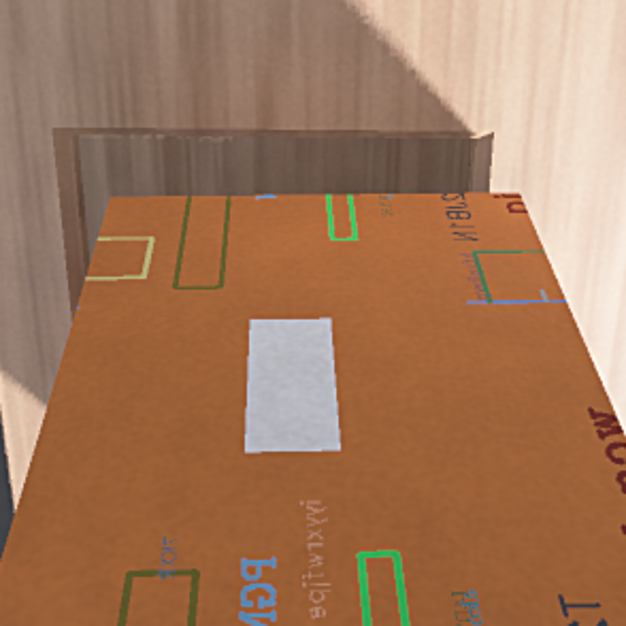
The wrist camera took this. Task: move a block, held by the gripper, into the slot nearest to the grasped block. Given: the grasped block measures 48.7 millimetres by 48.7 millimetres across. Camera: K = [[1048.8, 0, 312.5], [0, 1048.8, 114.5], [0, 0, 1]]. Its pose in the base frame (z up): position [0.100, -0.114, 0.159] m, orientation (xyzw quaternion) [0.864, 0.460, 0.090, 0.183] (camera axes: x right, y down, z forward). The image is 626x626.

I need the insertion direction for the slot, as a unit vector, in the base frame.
[0.00, 0.00, -1.00]
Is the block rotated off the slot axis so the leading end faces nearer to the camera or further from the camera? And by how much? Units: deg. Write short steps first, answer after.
Leading end at [314, 358]
30 mm back along its center line: [324, 540]
If it were straight, that would be at [311, 537]
The difference has a component of 3.1 px further from the camera
At about 7.35 px/mm, that's 3.1 / 7.35 = 0.4 mm
Its tail end leans asin(0.4 / 30) = 1° that way, so its leading end points nearer to the camera
Answer: Nearer, 1 deg
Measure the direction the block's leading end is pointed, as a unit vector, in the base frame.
[-0.04, -0.03, -1.00]
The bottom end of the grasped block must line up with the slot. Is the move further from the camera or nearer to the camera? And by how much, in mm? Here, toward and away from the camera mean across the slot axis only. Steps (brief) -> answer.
Leading end at [314, 358], slot at [274, 315]
Gap along the axis ≈ 4.3 mm
Pushed straight in, it lands at [315, 339]
Its miss has a component of 21.7 px further from the camera
Scale that way ≈ 6.33 px/mm
Offset = 21.7 / 6.33 = 3.4 mm
Answer: Nearer, 3.4 mm
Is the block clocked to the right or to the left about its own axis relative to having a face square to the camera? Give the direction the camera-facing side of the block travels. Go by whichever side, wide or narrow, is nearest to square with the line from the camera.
Right
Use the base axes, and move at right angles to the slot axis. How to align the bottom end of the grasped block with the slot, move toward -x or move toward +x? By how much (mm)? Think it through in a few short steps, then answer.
Move to the right ≈ -5.5 mm, along [0.60, 0.80, 0.00]
Move further from the camera ≈ -3.4 mm, along [0.80, -0.60, 0.00]
x: -5.5 × 0.6 + -3.4 × 0.8 = -6.0 mm
Answer: -x, 6.0 mm
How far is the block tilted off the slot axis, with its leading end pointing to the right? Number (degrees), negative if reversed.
-2
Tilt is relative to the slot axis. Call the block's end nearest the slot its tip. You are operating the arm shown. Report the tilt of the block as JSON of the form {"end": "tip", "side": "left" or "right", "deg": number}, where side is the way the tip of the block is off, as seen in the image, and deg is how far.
{"end": "tip", "side": "left", "deg": 2}
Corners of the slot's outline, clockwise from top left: [68, 141], [478, 145], [453, 466], [99, 462]
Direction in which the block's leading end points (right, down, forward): [-0.03, -0.41, 0.91]
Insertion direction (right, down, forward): [0.01, -0.40, 0.92]
